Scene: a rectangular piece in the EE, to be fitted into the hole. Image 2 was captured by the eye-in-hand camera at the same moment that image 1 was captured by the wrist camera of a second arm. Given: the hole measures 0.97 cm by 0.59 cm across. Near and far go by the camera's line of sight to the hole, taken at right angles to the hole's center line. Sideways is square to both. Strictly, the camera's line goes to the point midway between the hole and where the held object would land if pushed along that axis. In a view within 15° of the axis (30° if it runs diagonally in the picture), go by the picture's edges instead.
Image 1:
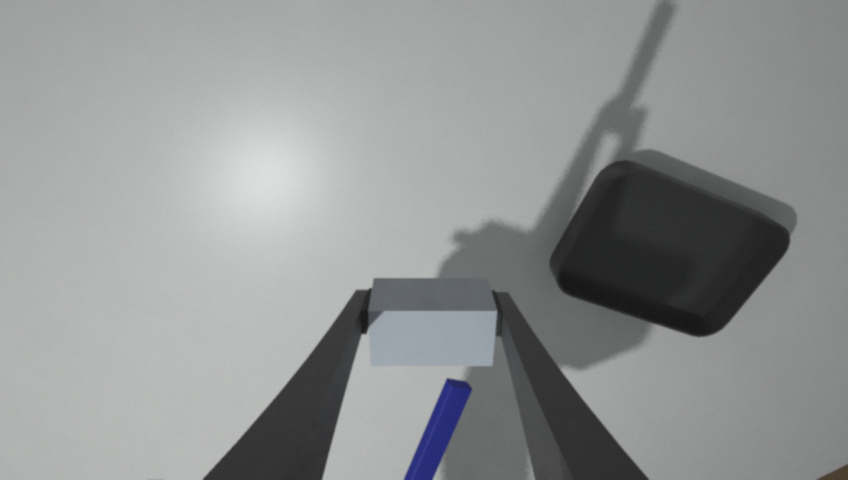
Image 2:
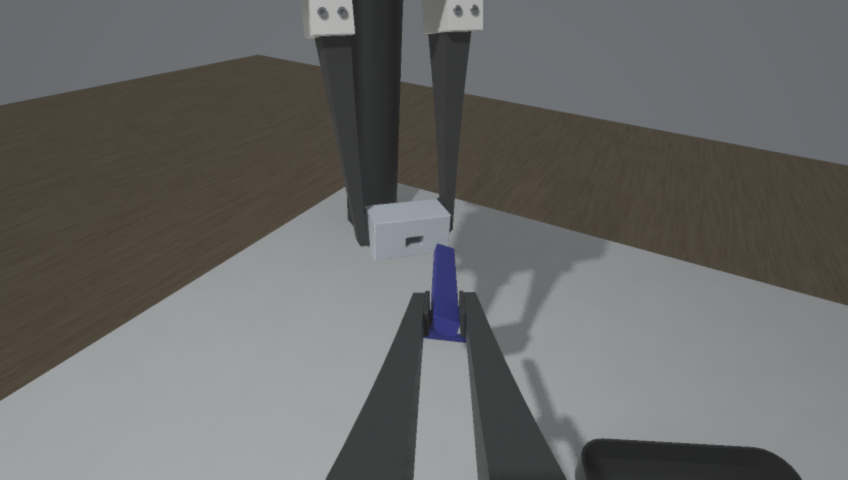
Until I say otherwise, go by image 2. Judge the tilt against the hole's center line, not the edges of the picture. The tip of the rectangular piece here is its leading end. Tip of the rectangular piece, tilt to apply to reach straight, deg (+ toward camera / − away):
22.0°

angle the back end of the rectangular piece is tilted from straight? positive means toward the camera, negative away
+22.0°

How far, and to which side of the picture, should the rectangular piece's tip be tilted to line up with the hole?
10.8° to the left

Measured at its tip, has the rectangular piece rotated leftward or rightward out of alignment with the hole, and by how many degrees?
Rightward, 10.8°

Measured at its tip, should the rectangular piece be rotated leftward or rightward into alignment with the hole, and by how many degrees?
Leftward, 10.8°

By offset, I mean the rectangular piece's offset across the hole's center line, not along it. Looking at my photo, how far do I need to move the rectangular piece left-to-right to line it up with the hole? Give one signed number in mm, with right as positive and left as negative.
-9.5 mm

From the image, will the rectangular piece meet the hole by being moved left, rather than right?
Yes

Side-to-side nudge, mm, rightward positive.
-9.5 mm

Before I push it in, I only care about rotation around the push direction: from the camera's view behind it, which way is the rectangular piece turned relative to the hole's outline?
Clockwise

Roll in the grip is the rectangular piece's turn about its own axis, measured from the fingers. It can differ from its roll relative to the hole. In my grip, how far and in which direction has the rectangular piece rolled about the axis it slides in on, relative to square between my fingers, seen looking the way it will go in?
18.6° clockwise

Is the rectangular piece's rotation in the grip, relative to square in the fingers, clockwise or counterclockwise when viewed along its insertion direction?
Clockwise

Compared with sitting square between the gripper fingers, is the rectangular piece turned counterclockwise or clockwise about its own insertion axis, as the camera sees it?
Clockwise
